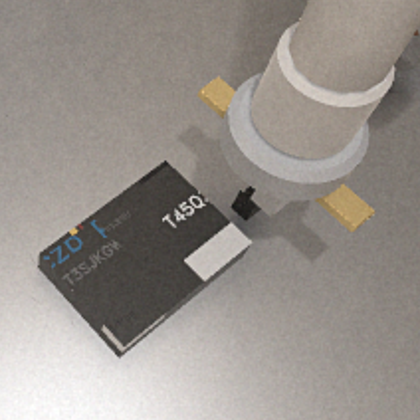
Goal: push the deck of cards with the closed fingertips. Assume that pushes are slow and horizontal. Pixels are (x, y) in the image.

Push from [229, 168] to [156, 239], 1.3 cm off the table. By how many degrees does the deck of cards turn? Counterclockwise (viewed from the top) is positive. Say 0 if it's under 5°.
0
